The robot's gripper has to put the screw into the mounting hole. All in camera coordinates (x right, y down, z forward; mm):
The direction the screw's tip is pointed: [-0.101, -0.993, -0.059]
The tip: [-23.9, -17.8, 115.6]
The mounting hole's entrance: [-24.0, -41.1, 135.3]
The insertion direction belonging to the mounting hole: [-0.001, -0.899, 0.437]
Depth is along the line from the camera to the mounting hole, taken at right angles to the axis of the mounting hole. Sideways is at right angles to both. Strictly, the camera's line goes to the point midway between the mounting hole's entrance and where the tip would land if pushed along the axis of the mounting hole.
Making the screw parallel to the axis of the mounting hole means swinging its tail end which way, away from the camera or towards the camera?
towards

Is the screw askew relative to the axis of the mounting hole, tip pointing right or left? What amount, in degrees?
12° left

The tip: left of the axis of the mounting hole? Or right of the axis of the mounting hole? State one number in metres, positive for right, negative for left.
-0.0017

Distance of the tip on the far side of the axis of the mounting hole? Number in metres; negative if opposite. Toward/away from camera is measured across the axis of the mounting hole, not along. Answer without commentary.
-0.0073
